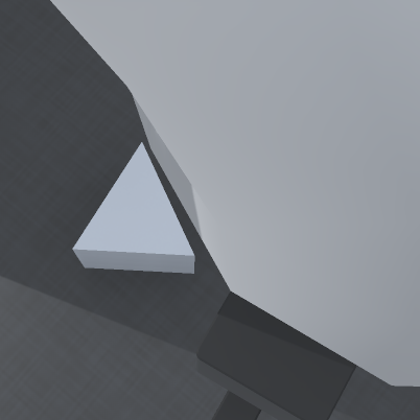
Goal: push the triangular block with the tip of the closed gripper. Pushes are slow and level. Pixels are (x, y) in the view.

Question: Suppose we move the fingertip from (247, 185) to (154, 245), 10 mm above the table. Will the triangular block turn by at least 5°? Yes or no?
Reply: Yes
